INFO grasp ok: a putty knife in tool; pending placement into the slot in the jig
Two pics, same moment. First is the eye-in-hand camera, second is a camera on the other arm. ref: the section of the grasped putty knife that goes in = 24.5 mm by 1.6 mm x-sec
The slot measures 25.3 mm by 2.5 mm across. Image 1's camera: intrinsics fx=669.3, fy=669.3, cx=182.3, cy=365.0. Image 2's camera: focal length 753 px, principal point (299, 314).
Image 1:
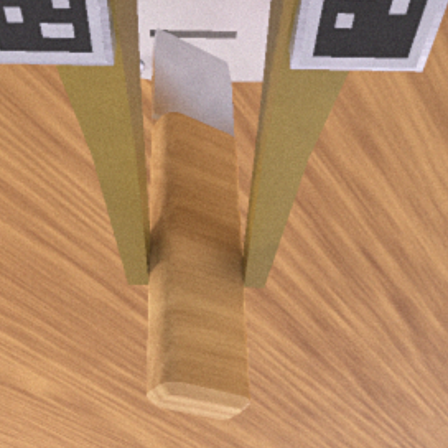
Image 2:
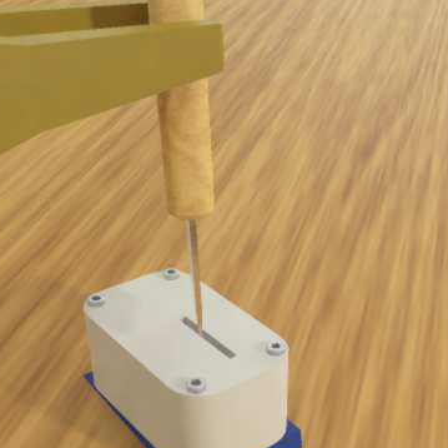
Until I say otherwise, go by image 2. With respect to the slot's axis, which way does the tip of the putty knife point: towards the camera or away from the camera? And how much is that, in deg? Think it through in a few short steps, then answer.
If it were straight, the putty knife would be seen about 58° from end-on
It's seen about 59° from end-on
Its back end leans 59 - 58 = 1° away from the camera, so its tip points towards the camera
Final answer: 1° towards
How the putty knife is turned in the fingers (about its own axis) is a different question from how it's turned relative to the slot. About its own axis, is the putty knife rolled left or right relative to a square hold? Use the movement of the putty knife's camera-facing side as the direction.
left
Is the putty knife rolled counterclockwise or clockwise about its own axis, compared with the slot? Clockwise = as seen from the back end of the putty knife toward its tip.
clockwise
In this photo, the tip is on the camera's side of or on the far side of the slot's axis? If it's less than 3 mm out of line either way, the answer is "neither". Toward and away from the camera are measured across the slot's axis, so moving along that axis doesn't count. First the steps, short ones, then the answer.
Image 2: tip at (197, 315), slot at (206, 336)
Image 1: tip at (192, 46), slot at (193, 34)
Let g be the gap along the axis, d the offset away from image 2's camera, and s the offset to the right in image 2
s ≈ -2.3 mm
In image 2 it looks 6.1 mm out along the axis: 0.83 g + 0.56 d = 6.1
In image 1 it looks 0.0 mm across the axis (right is positive): 0.85 d - 0.53 s = 0.0
Solving: g = 8.3 mm, d = -1.4 mm
Final answer: neither
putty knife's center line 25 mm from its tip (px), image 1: (193, 111)
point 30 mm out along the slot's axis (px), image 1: (190, 110)
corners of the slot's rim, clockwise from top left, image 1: (149, 29), (236, 31), (236, 38), (149, 37)
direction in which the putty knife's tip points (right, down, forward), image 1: [-0.01, -0.90, 0.43]
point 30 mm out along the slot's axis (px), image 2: (202, 242)
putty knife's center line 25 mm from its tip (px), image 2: (191, 232)
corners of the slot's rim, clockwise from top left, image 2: (178, 319), (185, 316), (237, 355), (229, 358)
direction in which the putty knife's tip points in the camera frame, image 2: [-0.01, 0.86, 0.51]
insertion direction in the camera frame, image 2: [-0.03, 0.84, 0.54]
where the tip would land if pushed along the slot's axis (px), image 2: (198, 340)
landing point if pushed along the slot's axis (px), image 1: (193, 26)
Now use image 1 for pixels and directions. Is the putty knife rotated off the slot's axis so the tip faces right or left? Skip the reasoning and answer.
left
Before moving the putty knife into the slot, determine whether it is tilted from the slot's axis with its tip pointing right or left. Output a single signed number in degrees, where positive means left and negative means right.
2
